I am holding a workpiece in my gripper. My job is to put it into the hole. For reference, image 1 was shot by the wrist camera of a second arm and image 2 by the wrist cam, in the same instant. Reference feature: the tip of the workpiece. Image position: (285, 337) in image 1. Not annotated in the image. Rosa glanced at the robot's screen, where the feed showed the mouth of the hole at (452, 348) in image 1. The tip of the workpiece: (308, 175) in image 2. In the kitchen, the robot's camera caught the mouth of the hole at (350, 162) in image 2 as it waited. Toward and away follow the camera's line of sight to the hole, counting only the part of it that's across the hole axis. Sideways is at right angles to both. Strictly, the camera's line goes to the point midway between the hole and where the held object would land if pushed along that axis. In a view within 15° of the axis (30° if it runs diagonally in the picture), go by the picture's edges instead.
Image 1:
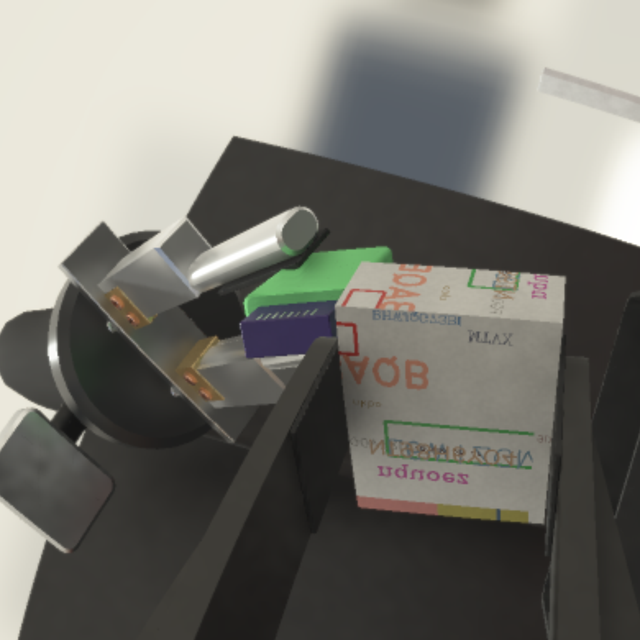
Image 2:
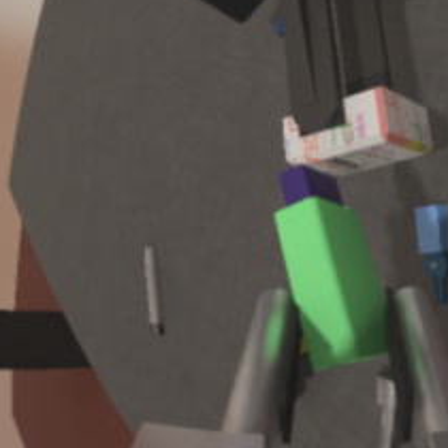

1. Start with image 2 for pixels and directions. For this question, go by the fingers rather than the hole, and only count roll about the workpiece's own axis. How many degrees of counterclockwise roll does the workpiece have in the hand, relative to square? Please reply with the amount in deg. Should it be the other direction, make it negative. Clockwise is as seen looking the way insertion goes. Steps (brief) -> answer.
Across its tip, its midline runs from (296, 181) to (319, 170)
Square in the fingers, that would run from (294, 179) to (321, 172)
So it's rolled about 29° counterclockwise
So: +29
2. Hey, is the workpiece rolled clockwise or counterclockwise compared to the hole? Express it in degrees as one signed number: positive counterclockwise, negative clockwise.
-7
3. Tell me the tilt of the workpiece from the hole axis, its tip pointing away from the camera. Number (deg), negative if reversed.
+9
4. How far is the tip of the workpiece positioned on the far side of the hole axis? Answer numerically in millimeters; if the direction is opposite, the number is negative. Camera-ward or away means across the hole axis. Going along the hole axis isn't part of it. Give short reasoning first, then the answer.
Image 2: tip at (308, 175), hole at (350, 162)
Image 1: tip at (285, 337), hole at (452, 348)
Let g be the gap along the axis, d the offset away from image 2's camera, and s the offset to the right in image 2
s ≈ -12.6 mm
In image 2 it looks 2.4 mm out along the axis: 0.97 g + 0.23 d + 0.01 s = 2.4
In image 1 it looks -30.8 mm across the axis (right is positive): 0.69 d + 0.73 s = -30.8
Solving: g = 10.0 mm, d = -31.3 mm
So: -31.3
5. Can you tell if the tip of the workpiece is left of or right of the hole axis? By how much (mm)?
12.6 mm left
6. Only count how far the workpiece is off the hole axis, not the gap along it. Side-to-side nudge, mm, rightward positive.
12.6 mm
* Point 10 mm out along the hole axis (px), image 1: (461, 317)
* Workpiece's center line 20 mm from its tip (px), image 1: (314, 306)
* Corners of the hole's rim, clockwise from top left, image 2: (324, 160), (344, 155), (375, 163), (355, 168)
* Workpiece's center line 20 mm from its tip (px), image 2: (326, 247)
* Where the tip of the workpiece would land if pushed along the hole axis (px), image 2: (304, 139)
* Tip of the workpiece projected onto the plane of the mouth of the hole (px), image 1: (267, 367)
